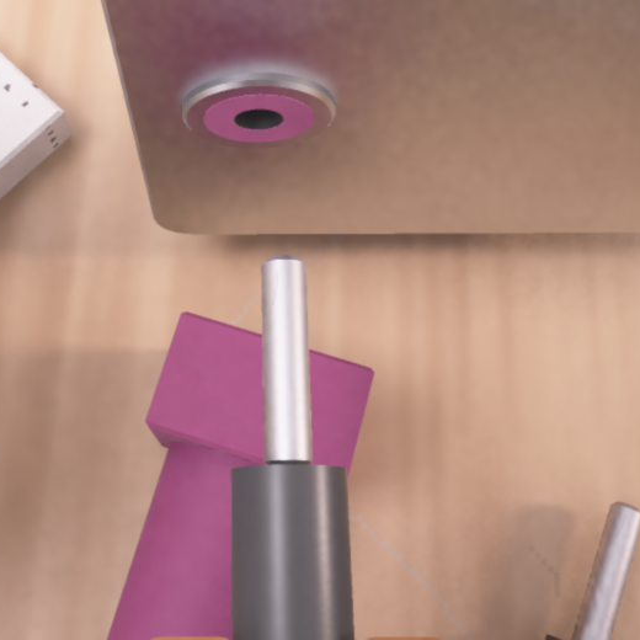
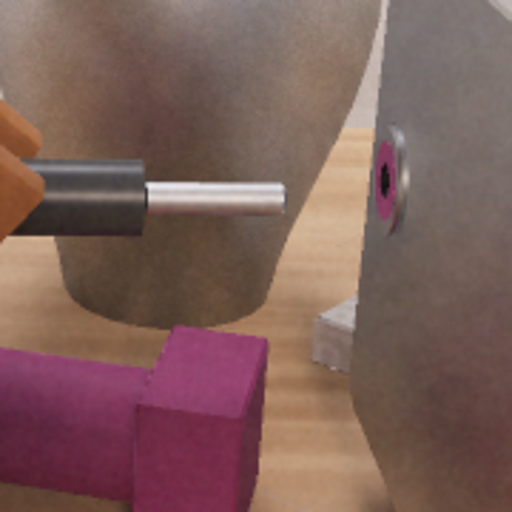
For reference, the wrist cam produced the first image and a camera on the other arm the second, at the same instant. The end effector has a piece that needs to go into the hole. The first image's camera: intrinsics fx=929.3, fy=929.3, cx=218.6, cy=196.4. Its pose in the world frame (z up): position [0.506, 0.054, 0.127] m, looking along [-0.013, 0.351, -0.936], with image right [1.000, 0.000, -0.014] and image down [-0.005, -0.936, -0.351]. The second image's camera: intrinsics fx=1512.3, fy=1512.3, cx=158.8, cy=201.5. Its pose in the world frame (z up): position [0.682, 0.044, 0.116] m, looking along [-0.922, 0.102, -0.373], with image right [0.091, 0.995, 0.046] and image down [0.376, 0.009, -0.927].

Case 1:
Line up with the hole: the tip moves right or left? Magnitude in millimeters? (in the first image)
Left, 2.0 mm
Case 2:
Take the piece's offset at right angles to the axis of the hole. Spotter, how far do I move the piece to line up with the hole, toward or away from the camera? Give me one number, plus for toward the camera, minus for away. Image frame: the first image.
+1.9 mm
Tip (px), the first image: [283, 259]
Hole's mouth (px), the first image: [258, 119]
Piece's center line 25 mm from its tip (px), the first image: [291, 560]
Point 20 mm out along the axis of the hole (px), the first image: [262, 333]
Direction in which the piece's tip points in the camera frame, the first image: [0.00, -0.94, 0.35]
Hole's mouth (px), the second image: [385, 180]
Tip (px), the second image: [285, 199]
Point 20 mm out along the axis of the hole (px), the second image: [227, 179]
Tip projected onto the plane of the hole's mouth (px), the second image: [387, 200]
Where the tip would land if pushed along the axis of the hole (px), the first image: [280, 127]
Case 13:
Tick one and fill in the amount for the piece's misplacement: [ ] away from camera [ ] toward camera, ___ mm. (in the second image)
Toward camera, 1.2 mm
